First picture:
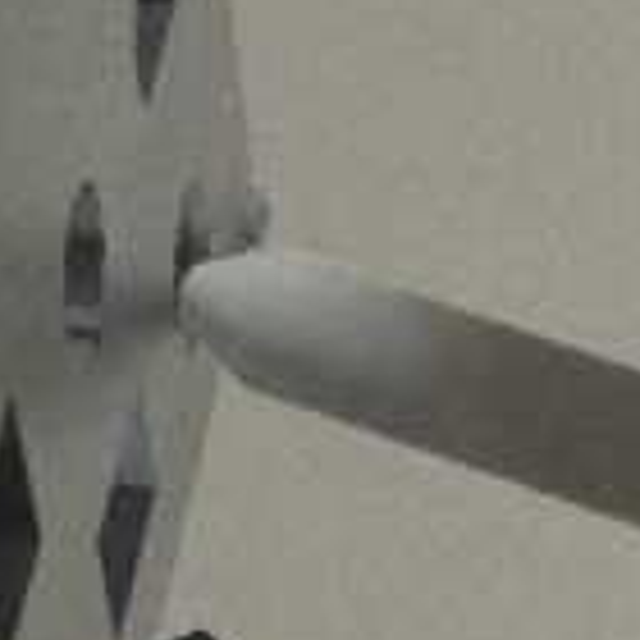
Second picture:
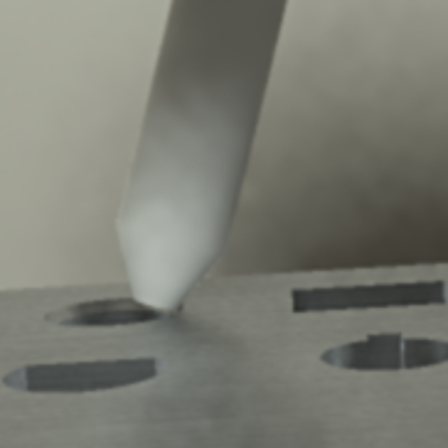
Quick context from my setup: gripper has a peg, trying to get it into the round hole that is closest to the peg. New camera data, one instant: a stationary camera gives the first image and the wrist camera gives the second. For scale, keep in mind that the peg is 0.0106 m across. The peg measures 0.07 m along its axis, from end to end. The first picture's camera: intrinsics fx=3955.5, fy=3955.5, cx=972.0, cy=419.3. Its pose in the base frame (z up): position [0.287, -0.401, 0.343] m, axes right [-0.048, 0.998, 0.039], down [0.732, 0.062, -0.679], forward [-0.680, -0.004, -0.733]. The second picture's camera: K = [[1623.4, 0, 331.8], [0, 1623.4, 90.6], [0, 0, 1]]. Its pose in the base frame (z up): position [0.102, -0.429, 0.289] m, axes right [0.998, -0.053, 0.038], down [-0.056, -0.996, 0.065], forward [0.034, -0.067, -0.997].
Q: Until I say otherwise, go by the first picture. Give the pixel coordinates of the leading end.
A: (190,290)
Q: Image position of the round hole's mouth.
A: (192,264)
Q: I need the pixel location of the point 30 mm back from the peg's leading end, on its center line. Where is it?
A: (574,426)
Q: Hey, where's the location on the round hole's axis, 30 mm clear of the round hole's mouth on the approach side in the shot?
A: (603,289)
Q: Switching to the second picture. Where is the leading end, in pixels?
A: (155,303)
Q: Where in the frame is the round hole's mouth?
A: (114,311)
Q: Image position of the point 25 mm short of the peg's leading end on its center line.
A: (219,43)
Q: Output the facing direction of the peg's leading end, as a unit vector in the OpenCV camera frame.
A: [-0.23, 0.97, -0.02]
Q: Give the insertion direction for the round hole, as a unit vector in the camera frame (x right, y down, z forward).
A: [0.05, 1.00, 0.07]
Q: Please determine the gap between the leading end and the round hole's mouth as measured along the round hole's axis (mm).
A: 0.8 mm
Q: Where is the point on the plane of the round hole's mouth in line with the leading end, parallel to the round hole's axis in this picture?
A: (156,312)
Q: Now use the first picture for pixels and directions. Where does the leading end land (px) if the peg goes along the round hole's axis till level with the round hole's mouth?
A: (180,290)
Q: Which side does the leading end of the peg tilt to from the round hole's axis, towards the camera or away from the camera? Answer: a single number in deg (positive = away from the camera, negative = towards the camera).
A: +9
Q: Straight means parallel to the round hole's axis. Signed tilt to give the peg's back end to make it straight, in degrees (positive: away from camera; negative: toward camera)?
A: +9°
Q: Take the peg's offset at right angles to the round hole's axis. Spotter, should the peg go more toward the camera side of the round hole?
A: No
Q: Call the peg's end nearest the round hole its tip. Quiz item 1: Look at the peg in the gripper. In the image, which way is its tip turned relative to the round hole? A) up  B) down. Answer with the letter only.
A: A
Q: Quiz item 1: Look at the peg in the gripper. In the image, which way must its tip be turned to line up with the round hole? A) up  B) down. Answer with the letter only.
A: B
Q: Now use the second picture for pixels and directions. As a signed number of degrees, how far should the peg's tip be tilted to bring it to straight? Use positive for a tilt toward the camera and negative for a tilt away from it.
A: -3°
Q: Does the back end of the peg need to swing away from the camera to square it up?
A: No
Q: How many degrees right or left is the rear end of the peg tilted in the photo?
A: 17° right.
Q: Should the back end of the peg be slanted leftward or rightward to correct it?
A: It should be slanted leftward.
